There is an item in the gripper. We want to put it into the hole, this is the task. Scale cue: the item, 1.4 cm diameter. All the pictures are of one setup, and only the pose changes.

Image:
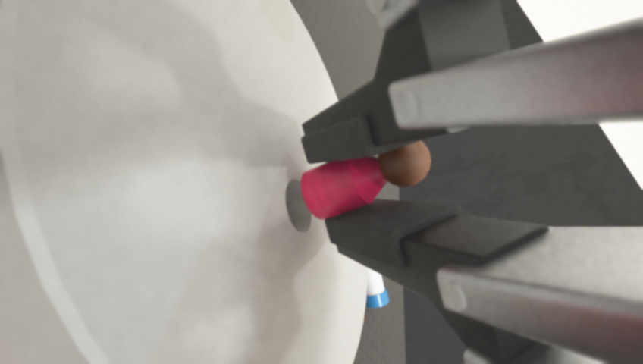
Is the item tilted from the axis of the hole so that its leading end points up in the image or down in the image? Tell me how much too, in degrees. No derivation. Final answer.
Down, 8°

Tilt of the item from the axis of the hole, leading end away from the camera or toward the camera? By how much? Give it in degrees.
Away, 2°
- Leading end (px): (313, 195)
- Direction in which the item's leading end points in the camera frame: [-0.85, 0.34, 0.40]
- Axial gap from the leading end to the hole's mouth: 3.8 mm

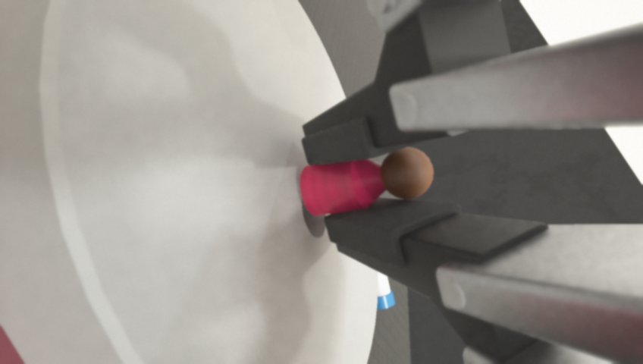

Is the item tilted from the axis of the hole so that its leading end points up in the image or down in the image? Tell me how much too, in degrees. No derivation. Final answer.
Up, 2°

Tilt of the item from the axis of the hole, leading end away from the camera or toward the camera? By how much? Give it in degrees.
Away, 2°
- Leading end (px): (311, 190)
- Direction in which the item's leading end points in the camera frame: [-0.89, 0.17, 0.42]
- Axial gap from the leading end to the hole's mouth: 0.8 mm

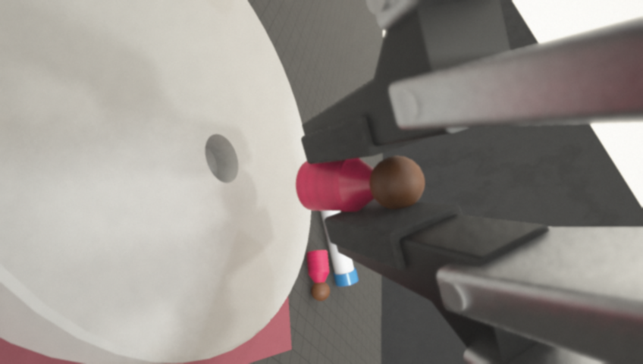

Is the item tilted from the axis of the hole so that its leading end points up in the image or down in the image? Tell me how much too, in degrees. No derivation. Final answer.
Up, 8°

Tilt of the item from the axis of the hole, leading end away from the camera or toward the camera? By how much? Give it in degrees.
Away, 17°
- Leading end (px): (311, 184)
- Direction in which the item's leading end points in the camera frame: [-0.79, 0.02, 0.62]
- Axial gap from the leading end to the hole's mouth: 23.6 mm

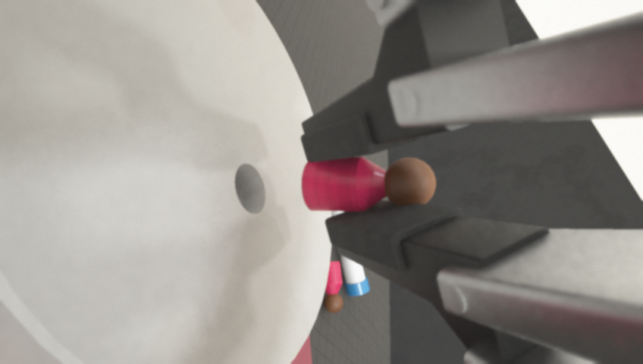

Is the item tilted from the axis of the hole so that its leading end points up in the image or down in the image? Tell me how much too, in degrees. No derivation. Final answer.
Up, 11°

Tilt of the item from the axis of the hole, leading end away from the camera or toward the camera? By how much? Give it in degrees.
Toward, 2°
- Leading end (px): (310, 184)
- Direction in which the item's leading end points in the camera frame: [-0.94, 0.02, 0.34]
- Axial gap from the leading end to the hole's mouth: 17.7 mm

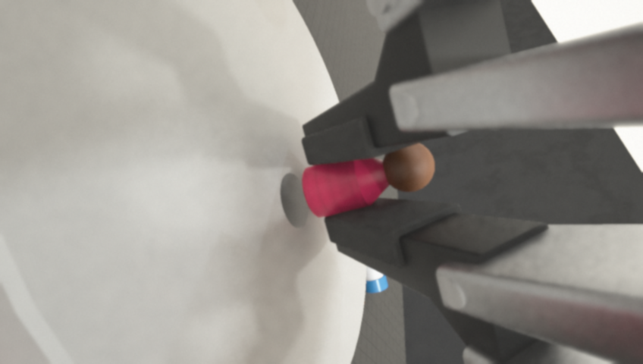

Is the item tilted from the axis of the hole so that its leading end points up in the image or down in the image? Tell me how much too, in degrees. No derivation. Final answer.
Down, 2°

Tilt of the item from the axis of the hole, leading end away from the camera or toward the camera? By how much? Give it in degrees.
Toward, 4°
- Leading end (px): (312, 192)
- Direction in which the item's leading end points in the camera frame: [-0.91, 0.26, 0.32]
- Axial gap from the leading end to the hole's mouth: 3.2 mm

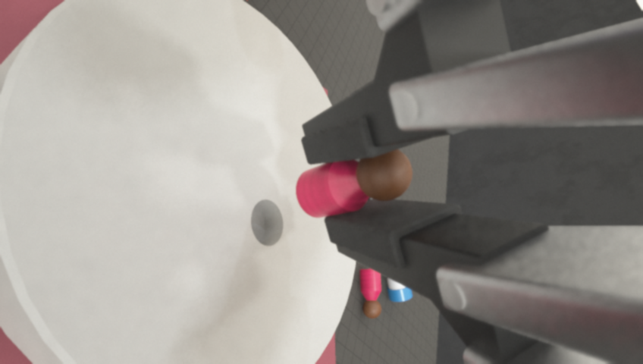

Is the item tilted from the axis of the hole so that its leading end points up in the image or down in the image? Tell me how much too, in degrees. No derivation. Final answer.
Down, 3°

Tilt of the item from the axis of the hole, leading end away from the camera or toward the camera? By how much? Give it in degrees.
Away, 17°
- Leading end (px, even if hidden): (315, 193)
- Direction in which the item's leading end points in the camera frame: [-0.62, 0.20, 0.76]
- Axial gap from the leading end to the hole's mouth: 20.4 mm
